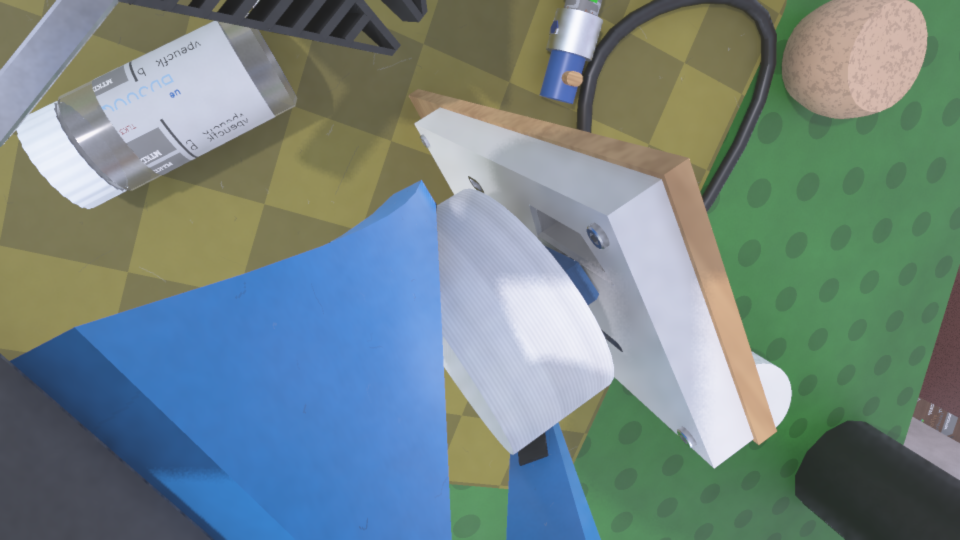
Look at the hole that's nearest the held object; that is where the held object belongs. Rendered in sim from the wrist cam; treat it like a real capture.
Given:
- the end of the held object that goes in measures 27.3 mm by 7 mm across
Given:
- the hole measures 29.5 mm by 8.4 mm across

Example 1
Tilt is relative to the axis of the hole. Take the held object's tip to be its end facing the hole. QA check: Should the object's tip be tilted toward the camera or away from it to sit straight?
The tip should be tilted 5° toward the camera.

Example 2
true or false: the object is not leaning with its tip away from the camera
false

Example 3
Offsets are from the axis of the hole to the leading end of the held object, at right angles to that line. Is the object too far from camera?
Yes

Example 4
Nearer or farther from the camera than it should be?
farther

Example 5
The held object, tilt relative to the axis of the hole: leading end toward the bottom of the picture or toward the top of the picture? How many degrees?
0°

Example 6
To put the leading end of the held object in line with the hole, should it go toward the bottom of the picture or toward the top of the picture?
Up
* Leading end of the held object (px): (559, 262)
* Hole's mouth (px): (562, 238)
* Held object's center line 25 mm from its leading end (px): (460, 328)
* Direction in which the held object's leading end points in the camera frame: [0.82, -0.54, 0.18]
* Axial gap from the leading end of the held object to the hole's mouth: 2.1 mm
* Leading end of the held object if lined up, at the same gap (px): (553, 244)
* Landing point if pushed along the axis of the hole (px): (567, 257)
